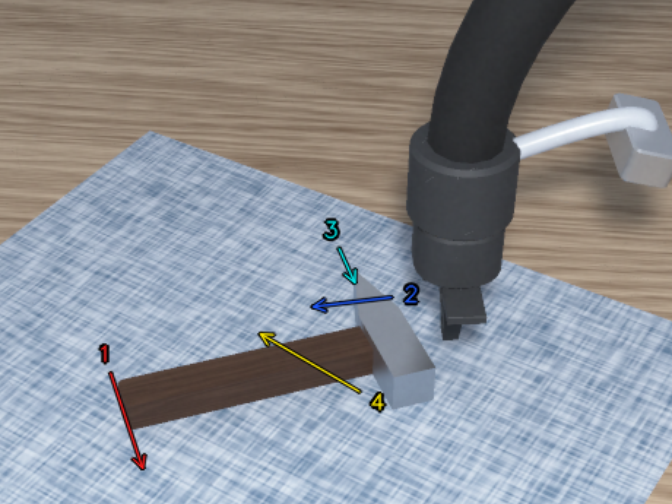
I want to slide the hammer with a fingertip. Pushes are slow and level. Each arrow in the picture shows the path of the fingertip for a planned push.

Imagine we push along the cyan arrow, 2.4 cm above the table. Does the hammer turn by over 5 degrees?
No
